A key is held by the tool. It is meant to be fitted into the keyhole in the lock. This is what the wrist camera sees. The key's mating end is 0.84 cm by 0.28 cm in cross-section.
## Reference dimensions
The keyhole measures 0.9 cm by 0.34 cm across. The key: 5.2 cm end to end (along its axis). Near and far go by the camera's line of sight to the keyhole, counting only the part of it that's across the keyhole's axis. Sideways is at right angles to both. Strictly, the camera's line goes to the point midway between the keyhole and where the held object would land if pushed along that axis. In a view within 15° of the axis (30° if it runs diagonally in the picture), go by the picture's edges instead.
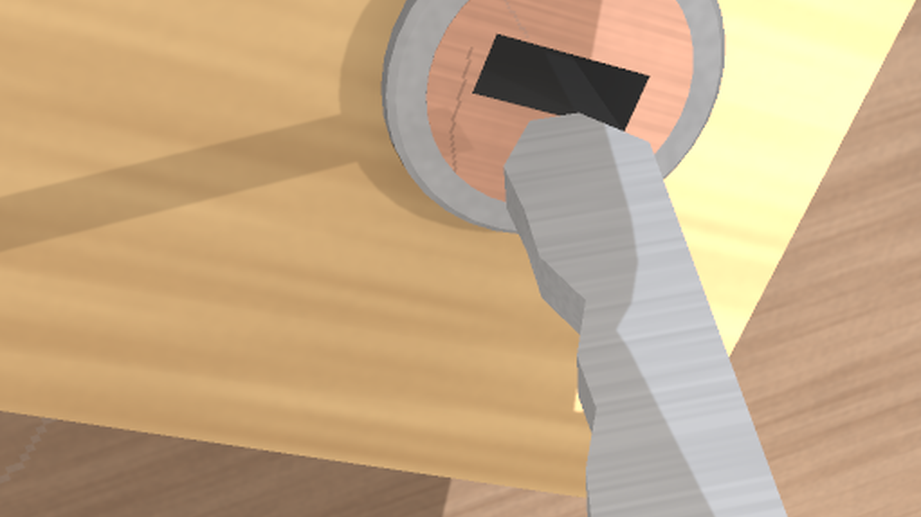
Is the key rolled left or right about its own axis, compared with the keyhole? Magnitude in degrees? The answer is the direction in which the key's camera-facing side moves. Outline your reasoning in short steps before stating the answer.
Across its leading end, its midline runs from (530, 141) to (579, 134)
Matched to the keyhole, that would run from (533, 132) to (576, 143)
So it's rolled about 28° left
Answer: left, 28 deg

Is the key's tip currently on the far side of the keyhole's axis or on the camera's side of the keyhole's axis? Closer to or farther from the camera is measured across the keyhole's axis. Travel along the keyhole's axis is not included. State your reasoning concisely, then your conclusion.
Leading end at (555, 137), keyhole at (562, 84)
Gap along the axis ≈ 2.5 mm
Pushed straight in, it lands at (540, 114)
Its miss has a component of 13.6 px away from the camera
Scale that way ≈ 16.51 px/mm
Offset = 13.6 / 16.51 = 0.8 mm
Answer: far side

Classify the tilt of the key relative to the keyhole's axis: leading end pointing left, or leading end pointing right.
right

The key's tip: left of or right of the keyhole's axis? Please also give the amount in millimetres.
left, 1.8 mm

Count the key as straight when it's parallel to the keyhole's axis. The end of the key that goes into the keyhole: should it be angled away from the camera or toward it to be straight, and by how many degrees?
Away from the camera, 7°

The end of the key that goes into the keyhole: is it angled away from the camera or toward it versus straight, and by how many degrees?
Toward the camera, 7°
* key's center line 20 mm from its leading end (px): (649, 429)
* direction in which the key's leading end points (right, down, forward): [-0.23, -0.76, 0.61]
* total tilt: 12 deg
